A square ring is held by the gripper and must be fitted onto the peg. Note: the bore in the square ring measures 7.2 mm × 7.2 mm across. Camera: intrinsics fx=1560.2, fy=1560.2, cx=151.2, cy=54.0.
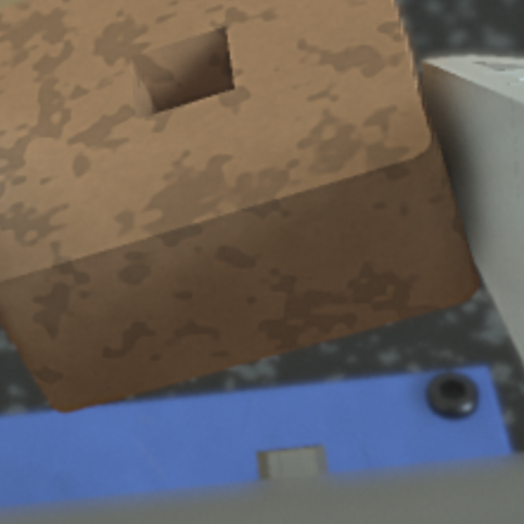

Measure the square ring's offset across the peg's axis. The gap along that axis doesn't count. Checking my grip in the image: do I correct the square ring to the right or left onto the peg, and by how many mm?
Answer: Right, 2 mm
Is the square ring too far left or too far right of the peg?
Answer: left
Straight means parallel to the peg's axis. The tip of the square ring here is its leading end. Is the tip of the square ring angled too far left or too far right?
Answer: Too far right
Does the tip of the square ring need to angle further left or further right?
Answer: Further left
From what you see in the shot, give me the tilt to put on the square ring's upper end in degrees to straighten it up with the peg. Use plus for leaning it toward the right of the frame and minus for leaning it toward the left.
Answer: 14°
